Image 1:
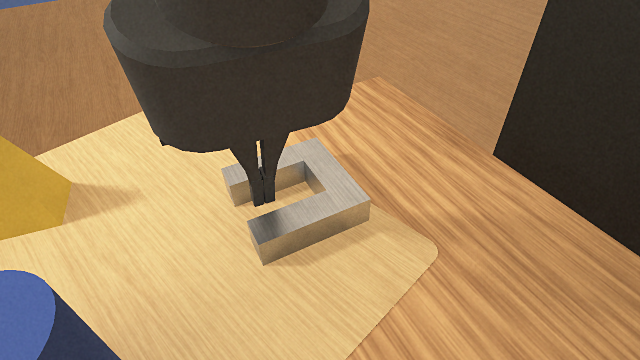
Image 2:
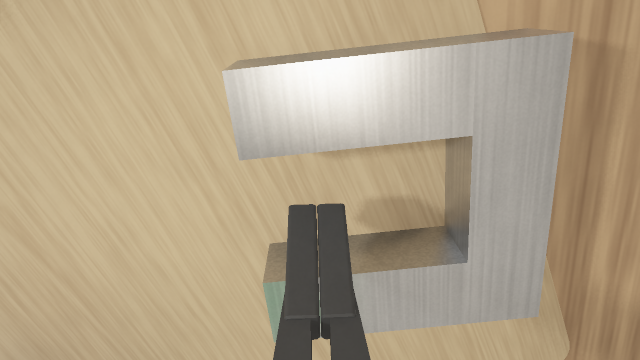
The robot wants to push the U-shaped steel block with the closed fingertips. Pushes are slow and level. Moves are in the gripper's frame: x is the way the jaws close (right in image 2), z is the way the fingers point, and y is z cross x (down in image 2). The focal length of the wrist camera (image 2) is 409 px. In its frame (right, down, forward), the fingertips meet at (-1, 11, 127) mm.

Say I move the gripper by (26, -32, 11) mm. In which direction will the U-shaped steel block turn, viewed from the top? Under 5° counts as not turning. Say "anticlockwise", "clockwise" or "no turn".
clockwise

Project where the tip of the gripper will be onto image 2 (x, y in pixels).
(408, 104)

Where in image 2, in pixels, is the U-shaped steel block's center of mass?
(412, 191)

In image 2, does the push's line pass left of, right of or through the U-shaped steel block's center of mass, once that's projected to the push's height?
Left of it

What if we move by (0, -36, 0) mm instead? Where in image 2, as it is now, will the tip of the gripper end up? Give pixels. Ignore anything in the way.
(312, 118)
